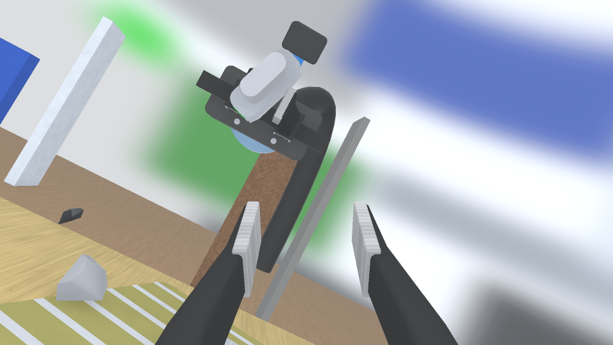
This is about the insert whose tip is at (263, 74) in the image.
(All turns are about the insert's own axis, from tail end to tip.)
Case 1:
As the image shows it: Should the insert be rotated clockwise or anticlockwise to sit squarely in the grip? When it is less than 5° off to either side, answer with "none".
Anticlockwise

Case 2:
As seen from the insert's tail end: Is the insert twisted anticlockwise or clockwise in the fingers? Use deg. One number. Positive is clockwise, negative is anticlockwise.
-19

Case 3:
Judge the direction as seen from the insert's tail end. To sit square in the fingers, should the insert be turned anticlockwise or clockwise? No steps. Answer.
Clockwise

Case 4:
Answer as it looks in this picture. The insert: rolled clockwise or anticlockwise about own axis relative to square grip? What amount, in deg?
Clockwise, 19°
